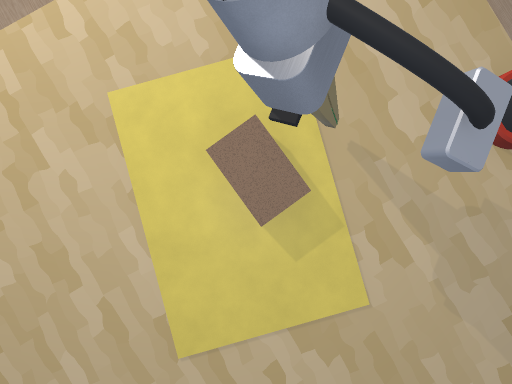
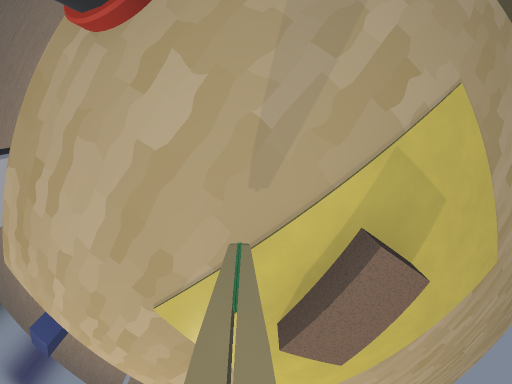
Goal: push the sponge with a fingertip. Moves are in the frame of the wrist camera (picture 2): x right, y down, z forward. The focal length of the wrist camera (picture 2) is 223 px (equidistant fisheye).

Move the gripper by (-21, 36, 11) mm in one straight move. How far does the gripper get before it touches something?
All the way

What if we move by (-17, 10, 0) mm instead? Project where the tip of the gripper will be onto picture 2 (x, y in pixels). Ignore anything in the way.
(211, 264)
